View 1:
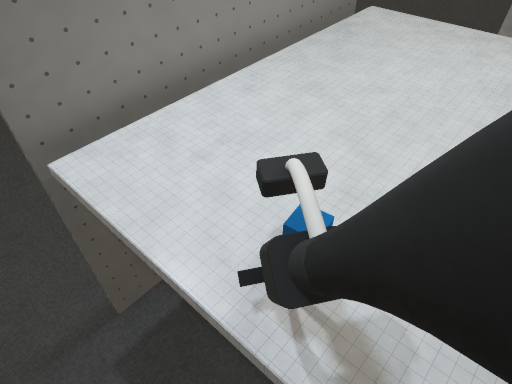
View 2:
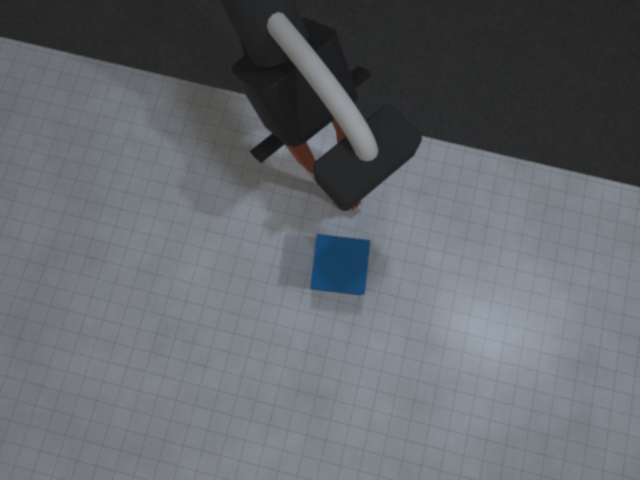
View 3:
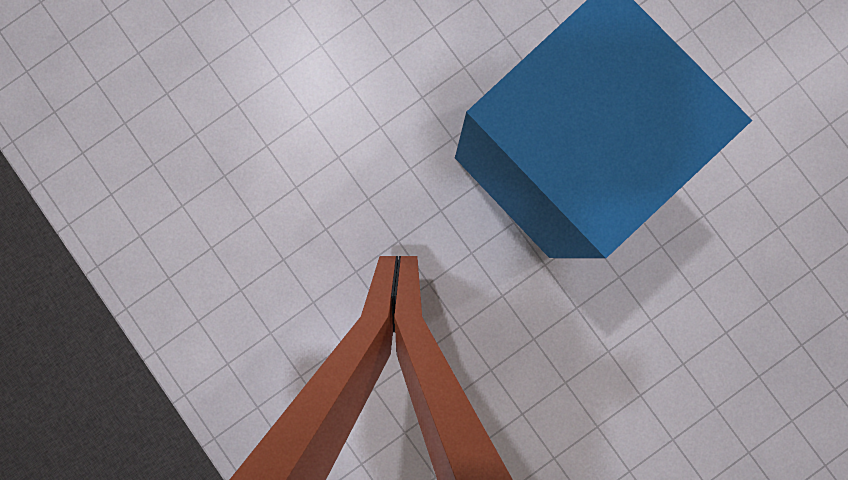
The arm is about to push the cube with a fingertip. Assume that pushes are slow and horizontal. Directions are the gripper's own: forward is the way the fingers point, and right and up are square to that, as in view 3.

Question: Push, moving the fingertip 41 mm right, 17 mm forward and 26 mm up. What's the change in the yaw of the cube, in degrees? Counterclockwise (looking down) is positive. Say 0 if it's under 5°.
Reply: 0

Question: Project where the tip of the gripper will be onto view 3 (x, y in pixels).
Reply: [523, 180]

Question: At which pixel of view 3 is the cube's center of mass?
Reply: [574, 142]
